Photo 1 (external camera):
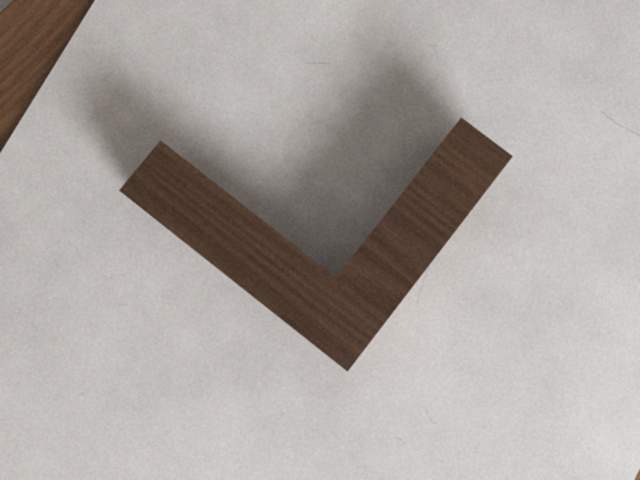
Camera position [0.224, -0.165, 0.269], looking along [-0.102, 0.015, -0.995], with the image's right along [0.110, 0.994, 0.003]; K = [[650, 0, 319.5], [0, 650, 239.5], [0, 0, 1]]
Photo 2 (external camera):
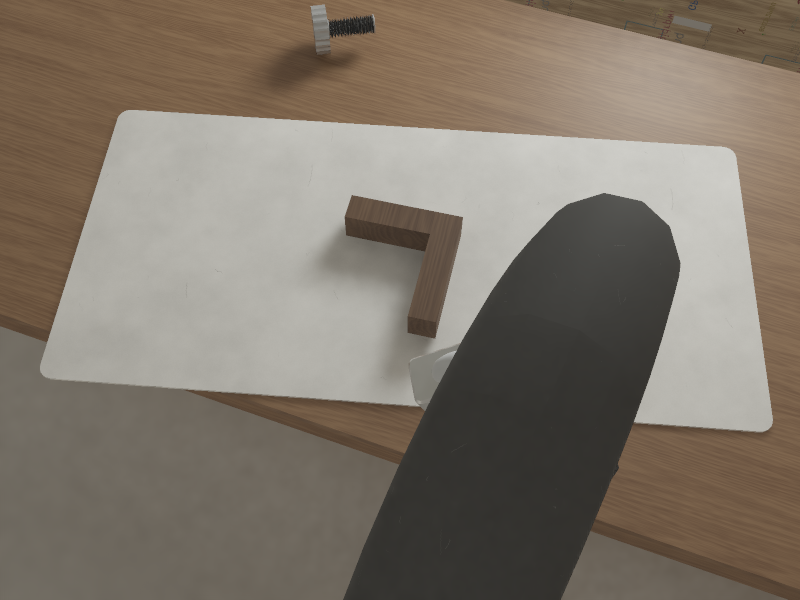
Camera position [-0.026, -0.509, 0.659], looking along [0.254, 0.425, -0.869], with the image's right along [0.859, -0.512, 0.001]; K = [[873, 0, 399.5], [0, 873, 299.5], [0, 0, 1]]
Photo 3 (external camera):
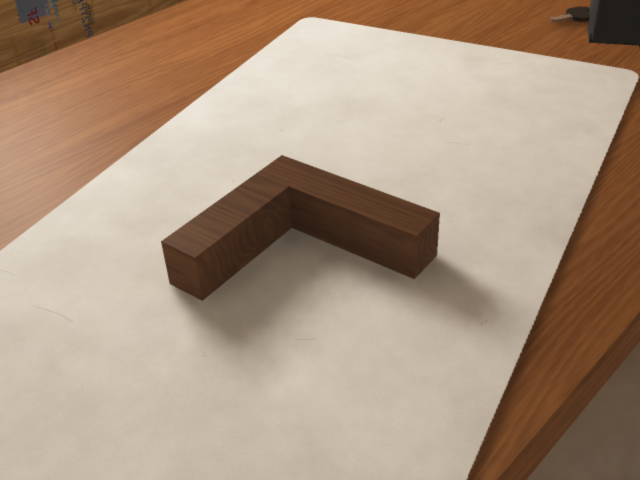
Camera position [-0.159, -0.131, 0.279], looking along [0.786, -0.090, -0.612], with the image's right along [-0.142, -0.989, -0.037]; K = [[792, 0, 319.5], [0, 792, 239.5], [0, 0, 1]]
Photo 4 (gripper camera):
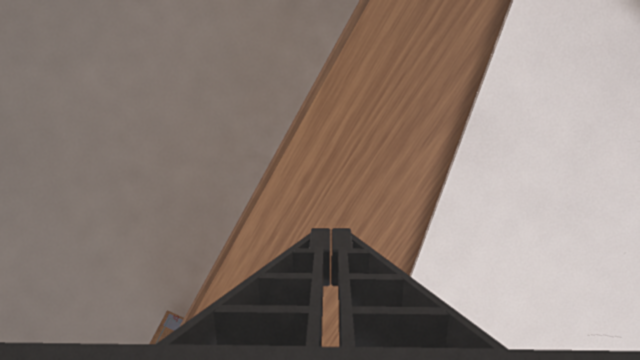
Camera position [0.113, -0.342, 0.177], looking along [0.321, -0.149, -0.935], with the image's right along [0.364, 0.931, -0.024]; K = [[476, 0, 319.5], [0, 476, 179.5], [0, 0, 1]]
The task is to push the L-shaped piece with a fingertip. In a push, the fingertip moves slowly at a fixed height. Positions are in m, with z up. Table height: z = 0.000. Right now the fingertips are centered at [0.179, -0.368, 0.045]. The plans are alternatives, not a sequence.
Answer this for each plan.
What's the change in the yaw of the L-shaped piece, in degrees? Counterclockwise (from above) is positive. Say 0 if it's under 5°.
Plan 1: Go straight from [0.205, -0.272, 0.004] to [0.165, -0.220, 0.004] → -19
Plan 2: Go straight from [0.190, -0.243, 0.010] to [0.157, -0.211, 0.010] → -25
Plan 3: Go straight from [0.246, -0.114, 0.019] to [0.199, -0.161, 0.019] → 0
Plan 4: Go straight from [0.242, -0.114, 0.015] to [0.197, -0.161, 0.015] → 0
